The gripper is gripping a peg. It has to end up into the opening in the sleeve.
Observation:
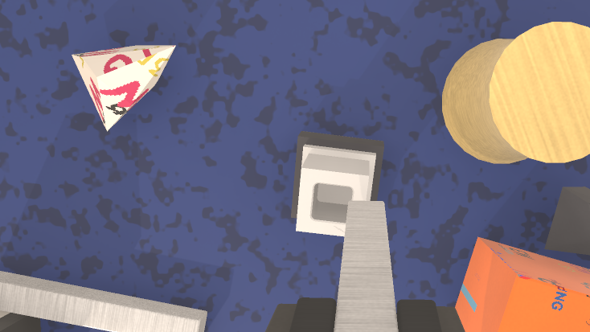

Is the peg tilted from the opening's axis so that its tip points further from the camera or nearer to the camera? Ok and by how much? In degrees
Further, 1.2 degrees

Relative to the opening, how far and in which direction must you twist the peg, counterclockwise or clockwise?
Twist it 6.0° clockwise.

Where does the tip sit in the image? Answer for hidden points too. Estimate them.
[366, 217]

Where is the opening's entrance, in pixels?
[331, 203]

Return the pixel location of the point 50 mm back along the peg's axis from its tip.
[365, 299]

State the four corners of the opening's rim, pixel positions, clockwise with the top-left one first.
[314, 183], [353, 187], [348, 223], [310, 219]

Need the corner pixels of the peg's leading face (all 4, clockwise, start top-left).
[349, 201], [382, 202], [382, 233], [349, 232]

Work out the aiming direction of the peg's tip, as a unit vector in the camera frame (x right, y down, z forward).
[-0.01, -0.27, 0.96]

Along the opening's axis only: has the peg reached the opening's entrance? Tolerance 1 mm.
No

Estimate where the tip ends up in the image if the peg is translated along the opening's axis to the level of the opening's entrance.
[366, 205]
